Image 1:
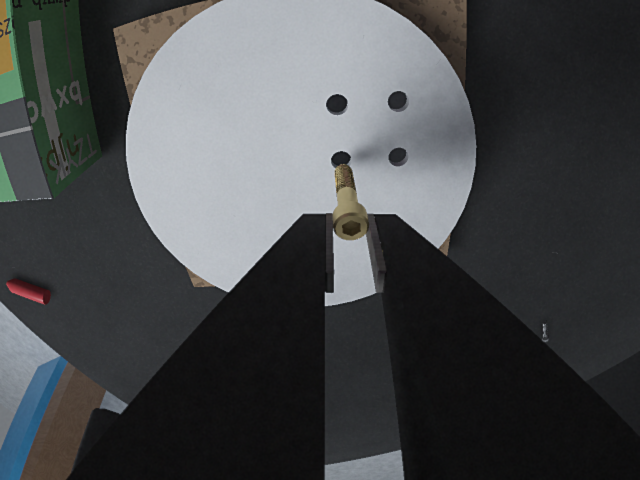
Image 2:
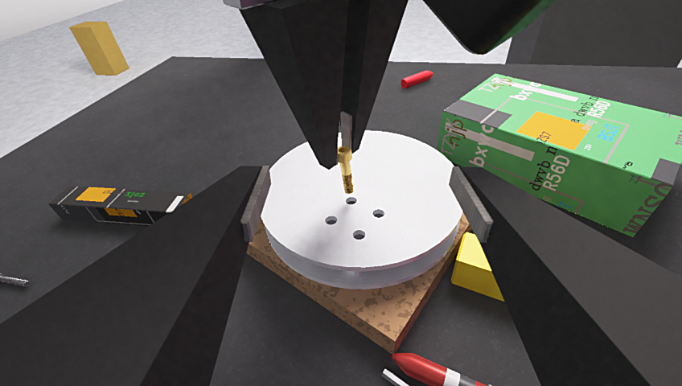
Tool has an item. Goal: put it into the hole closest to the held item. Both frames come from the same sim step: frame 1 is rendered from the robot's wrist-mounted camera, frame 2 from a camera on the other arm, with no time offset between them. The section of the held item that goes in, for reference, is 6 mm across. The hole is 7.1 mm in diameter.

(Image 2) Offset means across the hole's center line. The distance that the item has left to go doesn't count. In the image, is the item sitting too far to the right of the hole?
No
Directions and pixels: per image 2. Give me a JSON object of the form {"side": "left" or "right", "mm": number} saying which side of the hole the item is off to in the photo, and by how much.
{"side": "left", "mm": 1}
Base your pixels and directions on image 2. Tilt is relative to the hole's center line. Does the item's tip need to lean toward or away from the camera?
It needs to lean away from the camera.
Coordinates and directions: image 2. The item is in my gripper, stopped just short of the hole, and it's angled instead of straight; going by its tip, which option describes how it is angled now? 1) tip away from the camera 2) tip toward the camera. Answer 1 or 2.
2
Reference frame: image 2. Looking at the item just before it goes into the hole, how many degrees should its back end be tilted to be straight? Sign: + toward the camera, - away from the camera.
+2.6°
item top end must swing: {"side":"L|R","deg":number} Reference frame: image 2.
{"side":"R","deg":4.5}
